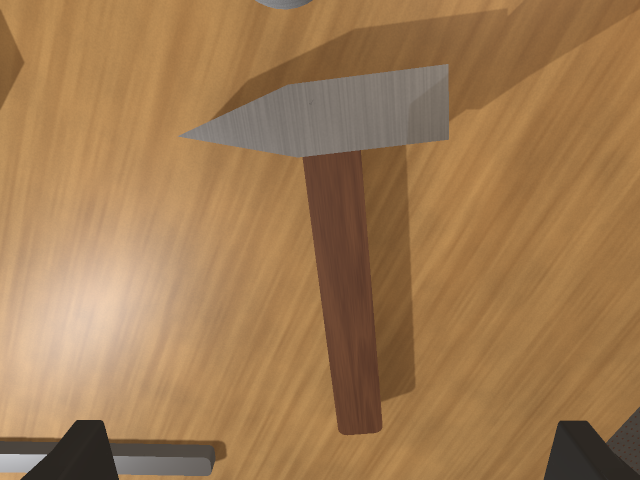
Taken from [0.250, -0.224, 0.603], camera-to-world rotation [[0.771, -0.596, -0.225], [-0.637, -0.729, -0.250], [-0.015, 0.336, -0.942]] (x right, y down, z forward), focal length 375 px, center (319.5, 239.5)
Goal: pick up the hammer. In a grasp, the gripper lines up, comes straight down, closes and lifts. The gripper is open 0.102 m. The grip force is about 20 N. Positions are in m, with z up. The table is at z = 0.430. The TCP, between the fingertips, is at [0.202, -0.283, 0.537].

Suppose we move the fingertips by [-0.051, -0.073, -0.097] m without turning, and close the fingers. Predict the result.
It swings in the fingers, since they grip too far from its center of mass.
